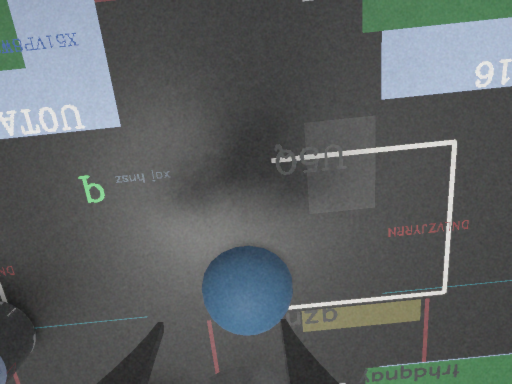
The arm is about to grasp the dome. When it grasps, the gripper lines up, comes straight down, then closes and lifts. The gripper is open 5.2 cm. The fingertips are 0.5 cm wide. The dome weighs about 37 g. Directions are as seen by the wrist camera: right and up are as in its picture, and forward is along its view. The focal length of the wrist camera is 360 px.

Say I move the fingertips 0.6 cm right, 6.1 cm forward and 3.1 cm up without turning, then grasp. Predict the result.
The fingers miss it, and close on air.

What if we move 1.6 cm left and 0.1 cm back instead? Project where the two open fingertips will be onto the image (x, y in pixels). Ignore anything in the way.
[127, 326] and [245, 323]

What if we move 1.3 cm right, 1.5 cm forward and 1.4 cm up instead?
[198, 286] and [305, 284]

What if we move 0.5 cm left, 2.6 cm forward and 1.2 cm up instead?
[166, 284] and [266, 281]

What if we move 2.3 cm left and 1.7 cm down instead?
[113, 364] and [229, 361]

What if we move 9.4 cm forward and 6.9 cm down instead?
[197, 373] and [271, 371]

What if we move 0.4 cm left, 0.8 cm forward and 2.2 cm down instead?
[159, 365] and [270, 362]

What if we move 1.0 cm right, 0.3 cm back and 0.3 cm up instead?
[185, 322] and [304, 319]
